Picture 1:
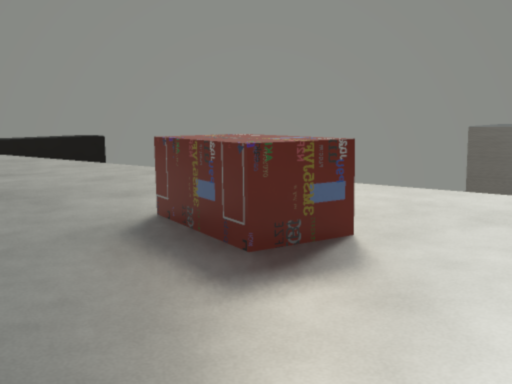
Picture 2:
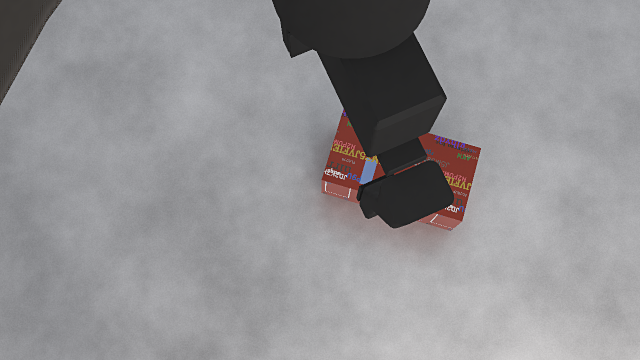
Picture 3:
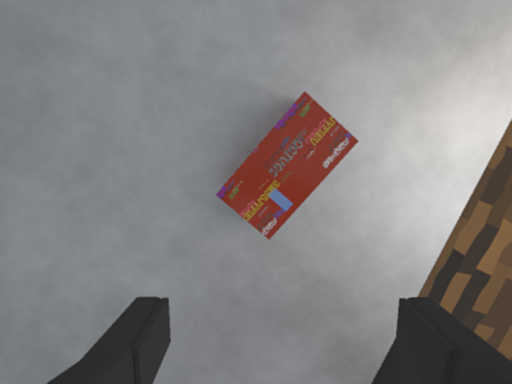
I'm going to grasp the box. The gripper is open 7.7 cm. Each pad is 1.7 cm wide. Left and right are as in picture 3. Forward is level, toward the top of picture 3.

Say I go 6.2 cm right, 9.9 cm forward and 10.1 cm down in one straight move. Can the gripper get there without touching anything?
Yes
